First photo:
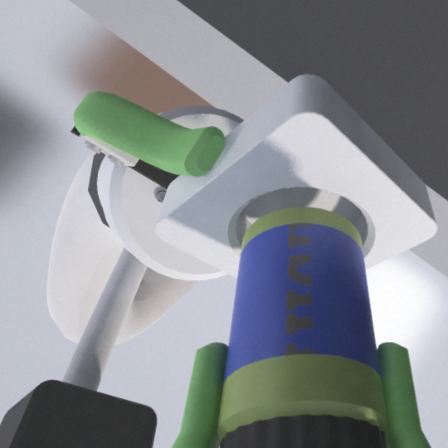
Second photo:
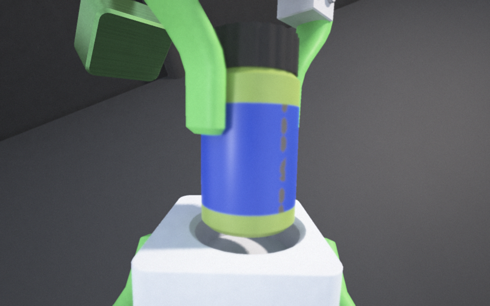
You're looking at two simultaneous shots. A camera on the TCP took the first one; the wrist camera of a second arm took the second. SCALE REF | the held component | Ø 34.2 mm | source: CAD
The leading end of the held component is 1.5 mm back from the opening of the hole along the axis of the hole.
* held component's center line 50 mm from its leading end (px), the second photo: (250, 82)
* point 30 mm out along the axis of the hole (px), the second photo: (250, 144)
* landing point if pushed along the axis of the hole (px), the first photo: (302, 239)
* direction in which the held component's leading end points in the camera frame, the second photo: [-0.01, 0.99, 0.12]
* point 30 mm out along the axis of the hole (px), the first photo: (300, 336)
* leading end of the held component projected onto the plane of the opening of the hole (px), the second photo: (247, 223)
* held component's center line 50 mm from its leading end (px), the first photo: (303, 433)
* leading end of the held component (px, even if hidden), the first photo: (302, 243)

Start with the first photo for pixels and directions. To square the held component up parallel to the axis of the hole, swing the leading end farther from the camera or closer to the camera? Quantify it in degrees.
closer, 2°

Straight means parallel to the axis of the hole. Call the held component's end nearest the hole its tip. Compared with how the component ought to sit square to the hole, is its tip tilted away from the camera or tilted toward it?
Away from the camera
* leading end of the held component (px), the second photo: (247, 220)

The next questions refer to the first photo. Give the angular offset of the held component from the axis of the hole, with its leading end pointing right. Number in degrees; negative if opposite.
-1
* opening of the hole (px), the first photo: (302, 239)
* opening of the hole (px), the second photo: (247, 223)
